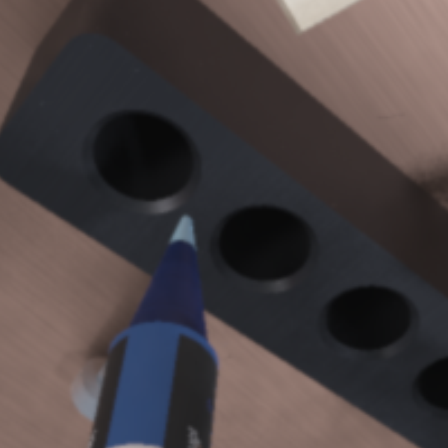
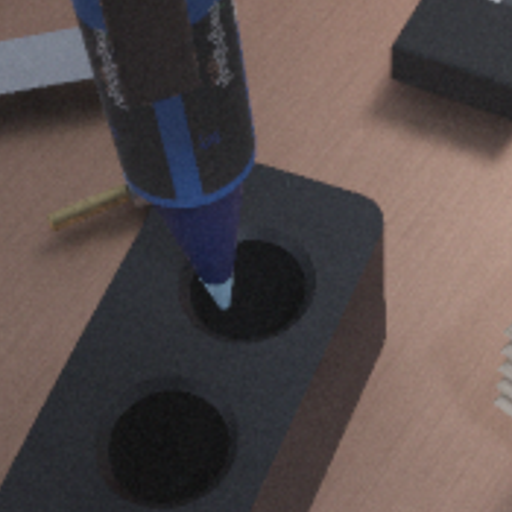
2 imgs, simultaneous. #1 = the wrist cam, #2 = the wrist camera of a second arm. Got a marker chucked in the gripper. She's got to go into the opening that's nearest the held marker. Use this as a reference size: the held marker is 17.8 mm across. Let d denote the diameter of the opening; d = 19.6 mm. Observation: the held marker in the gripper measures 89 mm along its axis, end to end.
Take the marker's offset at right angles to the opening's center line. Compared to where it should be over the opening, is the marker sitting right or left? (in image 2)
left

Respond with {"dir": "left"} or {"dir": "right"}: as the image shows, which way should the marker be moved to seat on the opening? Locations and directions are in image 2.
{"dir": "right"}

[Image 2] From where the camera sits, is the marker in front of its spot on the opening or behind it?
in front

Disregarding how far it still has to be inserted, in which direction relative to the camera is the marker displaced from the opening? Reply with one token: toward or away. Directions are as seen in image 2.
toward
